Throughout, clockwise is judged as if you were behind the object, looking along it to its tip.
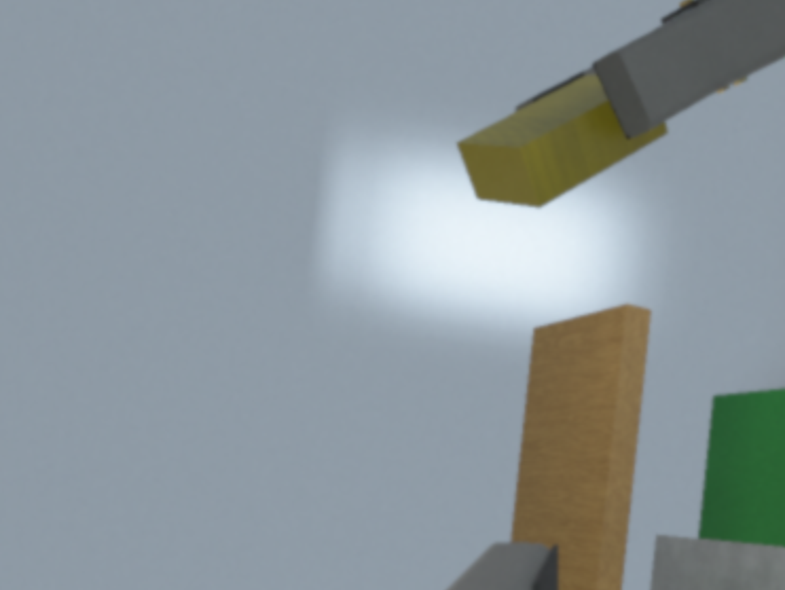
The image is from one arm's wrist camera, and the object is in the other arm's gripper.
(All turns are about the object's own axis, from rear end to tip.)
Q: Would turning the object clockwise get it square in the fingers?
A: Yes
